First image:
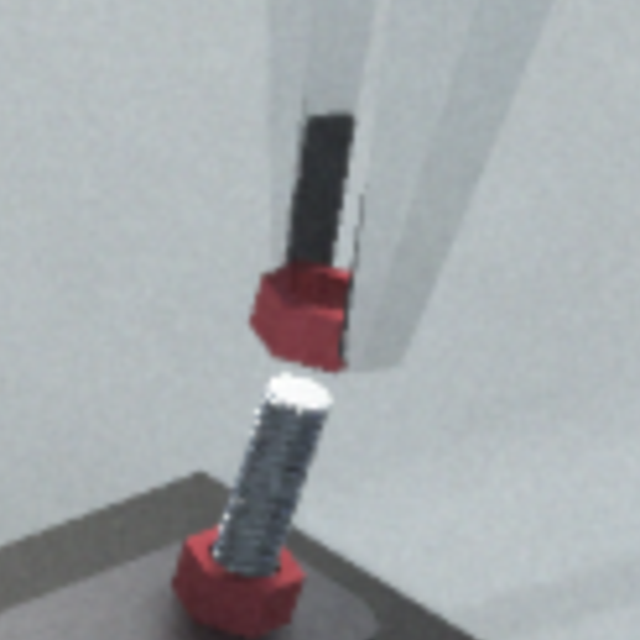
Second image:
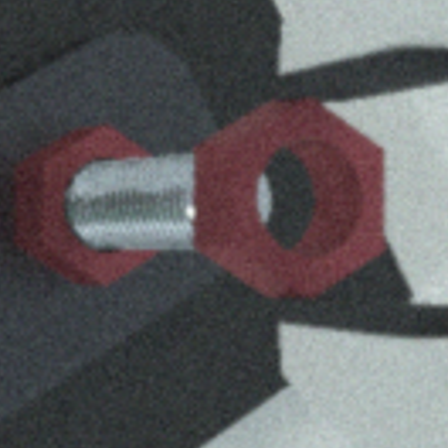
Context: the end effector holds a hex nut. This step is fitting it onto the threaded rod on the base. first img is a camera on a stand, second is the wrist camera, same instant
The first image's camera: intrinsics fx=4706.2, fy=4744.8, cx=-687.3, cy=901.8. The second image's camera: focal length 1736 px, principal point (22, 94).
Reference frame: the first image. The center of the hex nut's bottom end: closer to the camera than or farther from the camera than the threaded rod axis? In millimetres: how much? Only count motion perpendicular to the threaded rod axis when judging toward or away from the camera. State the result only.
closer, 0.3 mm
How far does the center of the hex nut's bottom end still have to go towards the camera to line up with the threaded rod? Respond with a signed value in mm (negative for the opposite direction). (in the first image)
-0.3
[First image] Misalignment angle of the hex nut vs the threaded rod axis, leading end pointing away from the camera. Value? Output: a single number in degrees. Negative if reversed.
1
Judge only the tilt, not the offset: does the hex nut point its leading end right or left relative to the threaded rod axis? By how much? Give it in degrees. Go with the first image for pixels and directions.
right, 2 degrees
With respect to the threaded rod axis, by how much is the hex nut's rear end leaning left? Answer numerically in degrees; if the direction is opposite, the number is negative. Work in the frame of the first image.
2
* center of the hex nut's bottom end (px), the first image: (310, 342)
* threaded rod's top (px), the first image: (299, 392)
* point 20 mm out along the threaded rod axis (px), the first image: (350, 237)
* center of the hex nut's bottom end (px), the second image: (265, 198)
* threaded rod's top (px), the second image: (230, 200)
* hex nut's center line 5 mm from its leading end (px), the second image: (298, 197)
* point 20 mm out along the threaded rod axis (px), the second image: (375, 195)
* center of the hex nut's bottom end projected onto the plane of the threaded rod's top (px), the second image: (223, 200)
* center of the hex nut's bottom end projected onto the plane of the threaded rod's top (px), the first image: (294, 391)
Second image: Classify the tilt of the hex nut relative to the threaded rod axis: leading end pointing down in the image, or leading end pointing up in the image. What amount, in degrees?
0 degrees
